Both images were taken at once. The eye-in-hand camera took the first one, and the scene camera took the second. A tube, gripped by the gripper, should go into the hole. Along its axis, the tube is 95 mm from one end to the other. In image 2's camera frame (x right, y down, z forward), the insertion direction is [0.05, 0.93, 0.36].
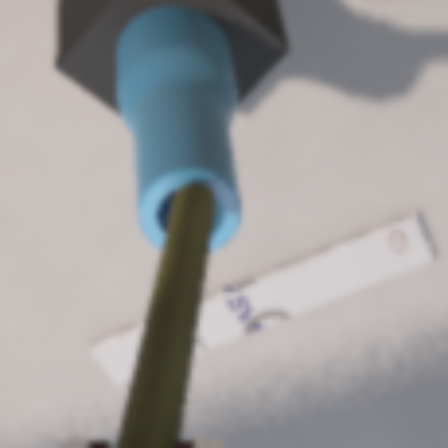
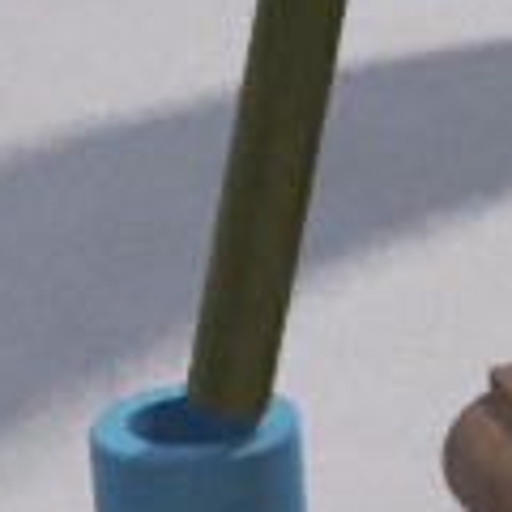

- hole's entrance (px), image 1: x=190, y=215
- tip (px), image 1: x=195, y=202
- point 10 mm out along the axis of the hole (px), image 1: x=193, y=246
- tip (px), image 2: x=227, y=400
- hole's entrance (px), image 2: x=193, y=420
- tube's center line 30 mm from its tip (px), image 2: x=286, y=86
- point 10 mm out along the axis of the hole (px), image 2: x=185, y=316
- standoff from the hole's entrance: 3 mm
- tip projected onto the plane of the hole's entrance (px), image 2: x=229, y=431
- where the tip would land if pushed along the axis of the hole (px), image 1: x=194, y=193
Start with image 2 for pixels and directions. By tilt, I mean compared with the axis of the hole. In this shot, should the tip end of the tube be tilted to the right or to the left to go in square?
It should be tilted to the right.
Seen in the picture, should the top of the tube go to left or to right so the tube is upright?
left
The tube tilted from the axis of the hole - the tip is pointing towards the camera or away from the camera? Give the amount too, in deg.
away, 1.6°
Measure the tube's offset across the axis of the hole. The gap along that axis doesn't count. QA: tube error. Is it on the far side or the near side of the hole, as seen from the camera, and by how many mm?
Near side, 4 mm
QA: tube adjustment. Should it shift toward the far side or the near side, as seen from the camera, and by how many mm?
Far side, 4 mm
